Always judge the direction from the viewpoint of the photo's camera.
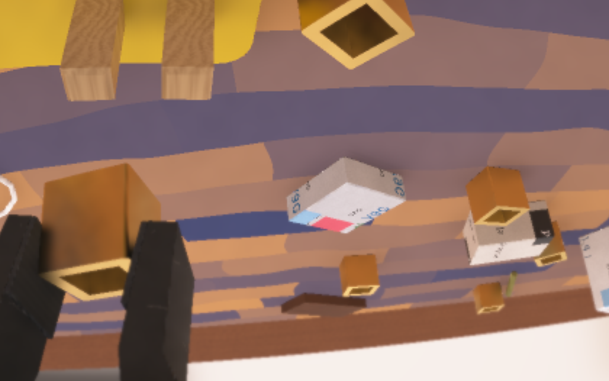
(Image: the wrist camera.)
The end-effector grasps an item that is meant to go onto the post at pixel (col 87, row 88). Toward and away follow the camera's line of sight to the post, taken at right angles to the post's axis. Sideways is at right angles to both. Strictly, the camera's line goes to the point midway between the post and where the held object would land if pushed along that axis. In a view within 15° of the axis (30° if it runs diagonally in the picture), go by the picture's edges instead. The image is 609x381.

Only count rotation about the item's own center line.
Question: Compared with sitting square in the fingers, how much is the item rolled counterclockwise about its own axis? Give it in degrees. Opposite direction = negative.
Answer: 7
